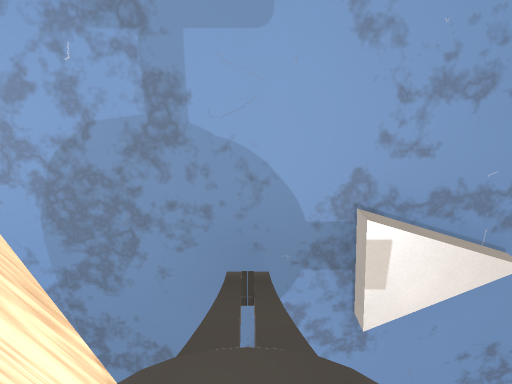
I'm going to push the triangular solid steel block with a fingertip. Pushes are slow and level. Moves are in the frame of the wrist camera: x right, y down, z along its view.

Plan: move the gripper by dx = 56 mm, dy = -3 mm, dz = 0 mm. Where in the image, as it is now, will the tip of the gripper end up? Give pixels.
[376, 268]

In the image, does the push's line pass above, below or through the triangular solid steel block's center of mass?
Through it

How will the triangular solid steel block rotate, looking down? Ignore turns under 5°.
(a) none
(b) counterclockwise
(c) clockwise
a
